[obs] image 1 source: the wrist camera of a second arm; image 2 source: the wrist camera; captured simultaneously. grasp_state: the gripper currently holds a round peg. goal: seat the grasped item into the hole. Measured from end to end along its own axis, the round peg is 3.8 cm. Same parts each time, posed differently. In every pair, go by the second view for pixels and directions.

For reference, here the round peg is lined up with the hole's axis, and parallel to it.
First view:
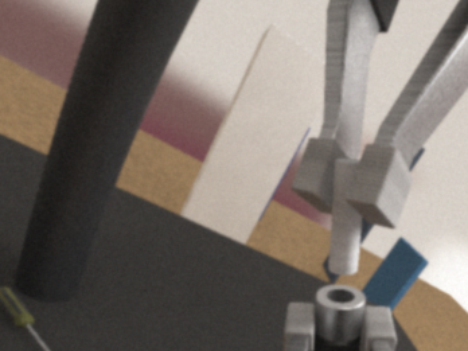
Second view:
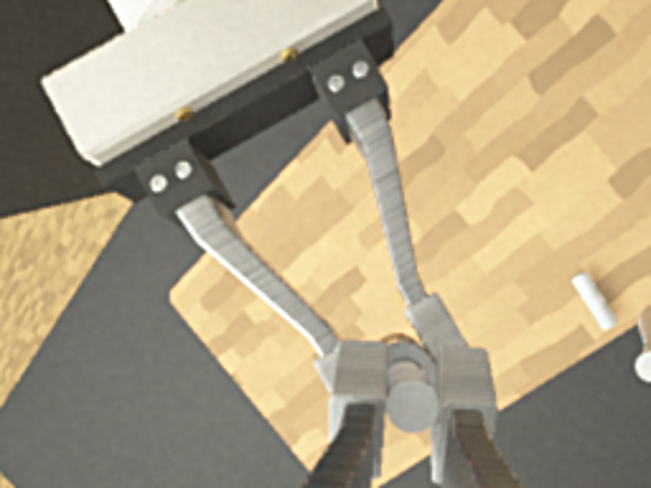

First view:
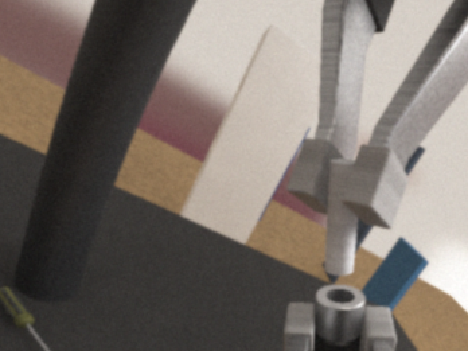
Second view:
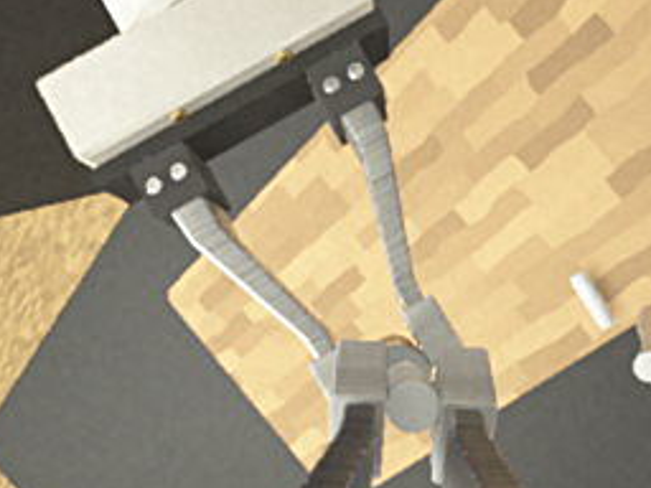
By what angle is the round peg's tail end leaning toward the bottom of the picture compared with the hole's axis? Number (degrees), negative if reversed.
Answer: 0
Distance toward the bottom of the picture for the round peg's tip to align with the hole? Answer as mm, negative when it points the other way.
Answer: 1
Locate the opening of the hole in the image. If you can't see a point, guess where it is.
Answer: [398, 379]
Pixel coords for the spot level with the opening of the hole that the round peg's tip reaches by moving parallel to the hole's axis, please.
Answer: [403, 376]
